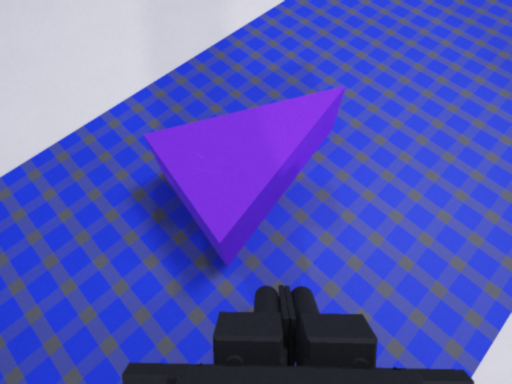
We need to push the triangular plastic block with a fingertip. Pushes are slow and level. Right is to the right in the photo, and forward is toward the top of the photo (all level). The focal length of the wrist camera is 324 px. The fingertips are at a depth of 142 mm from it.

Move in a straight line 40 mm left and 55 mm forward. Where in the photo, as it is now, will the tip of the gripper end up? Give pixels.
(202, 196)

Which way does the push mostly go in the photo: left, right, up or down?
up

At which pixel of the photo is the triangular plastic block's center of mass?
(242, 167)

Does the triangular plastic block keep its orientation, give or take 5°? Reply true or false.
false
